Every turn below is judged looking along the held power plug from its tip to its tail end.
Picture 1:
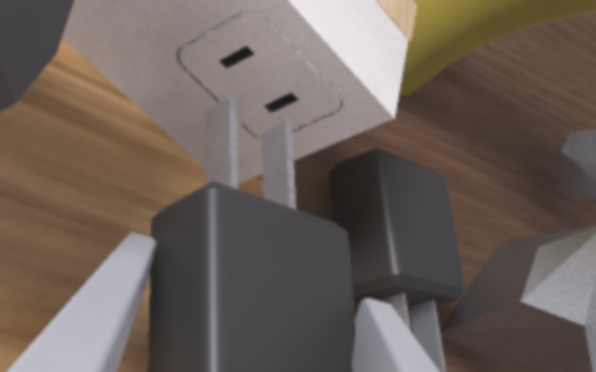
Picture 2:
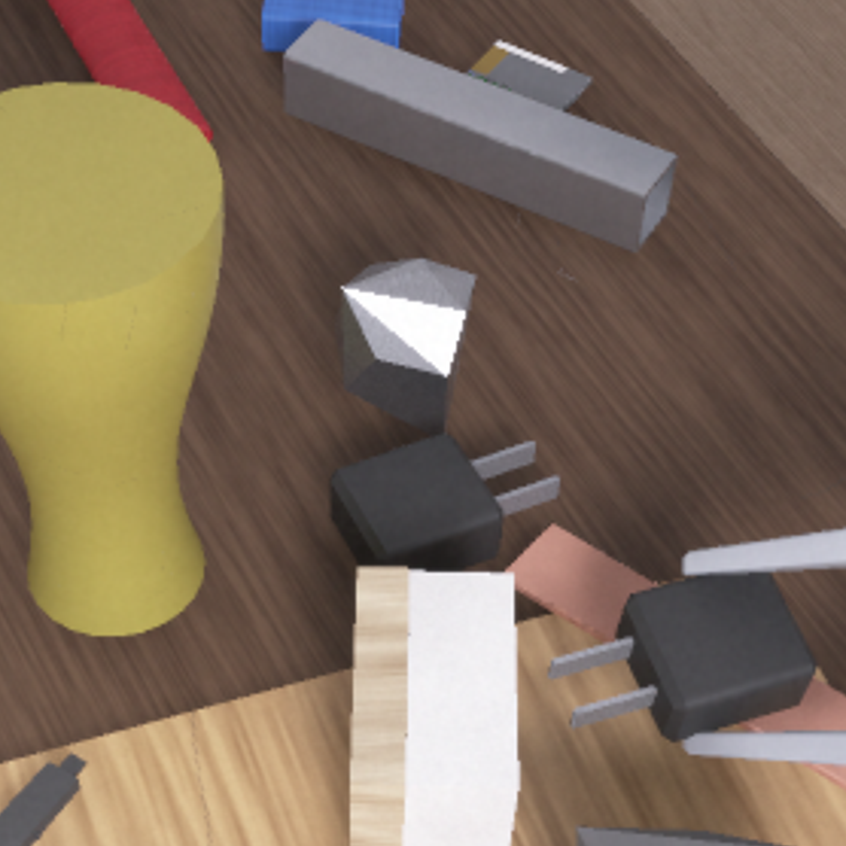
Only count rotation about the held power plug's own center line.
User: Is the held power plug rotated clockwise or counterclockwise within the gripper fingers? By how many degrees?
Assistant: 31° counterclockwise
